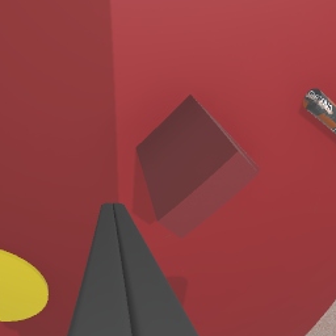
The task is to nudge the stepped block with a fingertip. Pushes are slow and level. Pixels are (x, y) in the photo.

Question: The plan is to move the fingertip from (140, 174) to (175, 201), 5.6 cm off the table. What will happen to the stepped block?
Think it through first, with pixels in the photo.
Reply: In the photo, it goes mostly right.
The center of mass is at (196, 162). Projected to the push's height, it's at (214, 193).
The push's line passes below the center of mass.
Pushing right, below the center of mass, turns it counterclockwise.
Answer: It slides, and turns counterclockwise by about 20° (seen from above).
